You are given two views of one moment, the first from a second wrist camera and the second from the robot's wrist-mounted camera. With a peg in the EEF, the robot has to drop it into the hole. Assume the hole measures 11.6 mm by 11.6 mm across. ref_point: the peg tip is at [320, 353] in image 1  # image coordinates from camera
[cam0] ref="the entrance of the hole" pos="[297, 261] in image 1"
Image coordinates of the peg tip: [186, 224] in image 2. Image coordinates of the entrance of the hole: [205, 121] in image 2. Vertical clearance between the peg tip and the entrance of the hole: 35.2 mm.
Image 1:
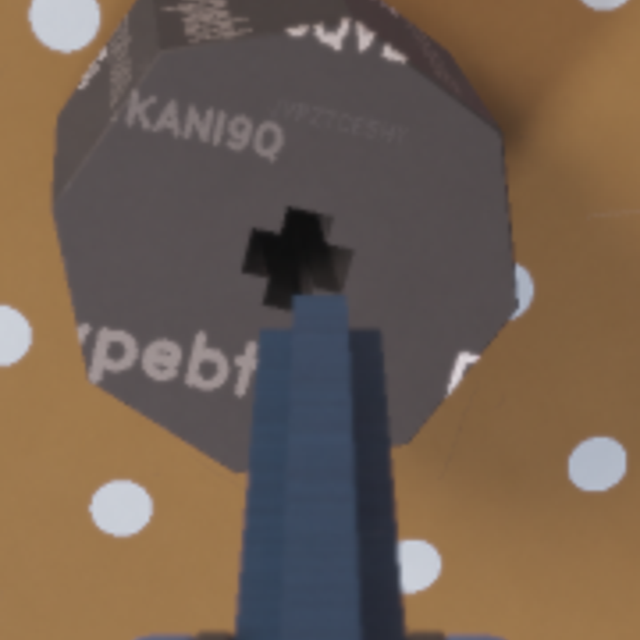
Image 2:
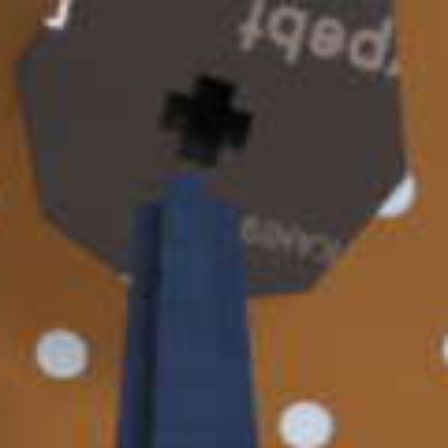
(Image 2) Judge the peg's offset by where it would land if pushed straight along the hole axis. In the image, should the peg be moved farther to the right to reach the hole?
No
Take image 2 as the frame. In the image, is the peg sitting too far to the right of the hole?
Yes
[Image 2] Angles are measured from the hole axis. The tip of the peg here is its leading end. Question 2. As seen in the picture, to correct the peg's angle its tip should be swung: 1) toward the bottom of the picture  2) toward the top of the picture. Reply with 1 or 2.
1
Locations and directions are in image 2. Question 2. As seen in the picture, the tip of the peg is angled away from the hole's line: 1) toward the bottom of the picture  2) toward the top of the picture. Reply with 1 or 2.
2
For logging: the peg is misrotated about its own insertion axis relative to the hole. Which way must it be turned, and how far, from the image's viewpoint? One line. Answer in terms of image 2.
clockwise 14.4 degrees
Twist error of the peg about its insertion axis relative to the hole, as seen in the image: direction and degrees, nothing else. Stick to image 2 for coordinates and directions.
counterclockwise 14.4°
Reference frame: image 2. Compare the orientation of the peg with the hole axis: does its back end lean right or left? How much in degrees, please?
5.8° right
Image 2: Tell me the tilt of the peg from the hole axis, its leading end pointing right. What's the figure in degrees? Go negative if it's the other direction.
-5.8
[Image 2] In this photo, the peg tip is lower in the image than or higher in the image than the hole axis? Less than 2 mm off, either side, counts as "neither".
Lower
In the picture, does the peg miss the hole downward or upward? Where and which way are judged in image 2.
It misses downward in the picture.
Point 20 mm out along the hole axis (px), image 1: [315, 326]
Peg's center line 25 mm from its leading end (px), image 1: [320, 457]
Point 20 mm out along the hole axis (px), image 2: [190, 161]
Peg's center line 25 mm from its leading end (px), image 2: [186, 309]
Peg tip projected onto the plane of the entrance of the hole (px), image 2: [213, 145]
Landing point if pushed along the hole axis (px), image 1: [287, 234]
